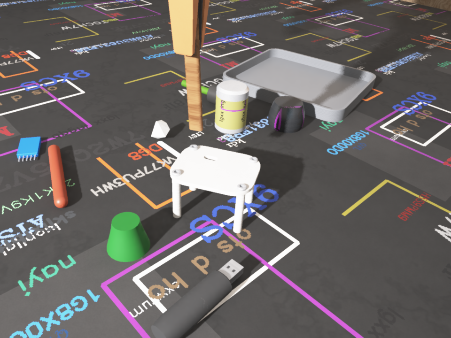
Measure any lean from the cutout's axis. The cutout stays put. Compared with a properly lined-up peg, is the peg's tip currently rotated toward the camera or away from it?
The tip is rotated 3.6° away from the camera.
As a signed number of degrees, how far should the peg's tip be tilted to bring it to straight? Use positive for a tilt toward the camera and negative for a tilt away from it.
+3.6°
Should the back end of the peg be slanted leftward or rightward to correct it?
It should be slanted rightward.
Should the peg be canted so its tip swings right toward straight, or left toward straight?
Left
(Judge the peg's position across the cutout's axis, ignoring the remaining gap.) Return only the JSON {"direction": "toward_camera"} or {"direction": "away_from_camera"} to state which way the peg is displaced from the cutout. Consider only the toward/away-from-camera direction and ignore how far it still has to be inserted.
{"direction": "away_from_camera"}
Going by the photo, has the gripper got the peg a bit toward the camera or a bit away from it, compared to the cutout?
A bit away from the camera, 3.3 mm.
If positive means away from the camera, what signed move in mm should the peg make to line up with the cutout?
-3.3 mm
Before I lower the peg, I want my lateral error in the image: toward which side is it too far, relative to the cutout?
The left.
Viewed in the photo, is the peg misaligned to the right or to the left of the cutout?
Left
